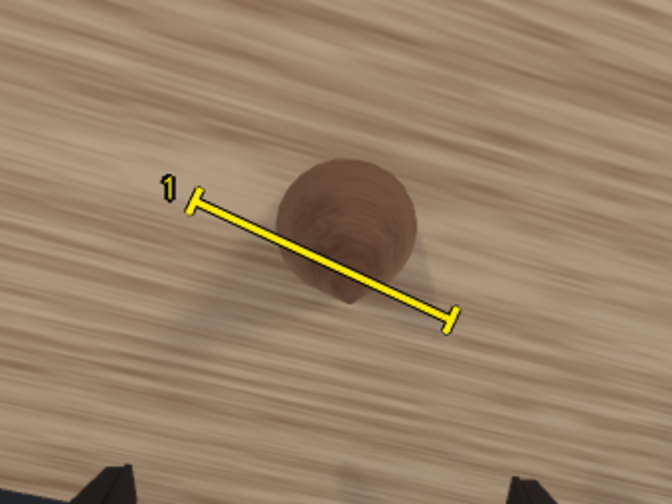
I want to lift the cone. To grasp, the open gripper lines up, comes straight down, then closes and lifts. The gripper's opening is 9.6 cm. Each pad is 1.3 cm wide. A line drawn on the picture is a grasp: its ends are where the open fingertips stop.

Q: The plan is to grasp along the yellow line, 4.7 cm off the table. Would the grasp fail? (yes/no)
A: no
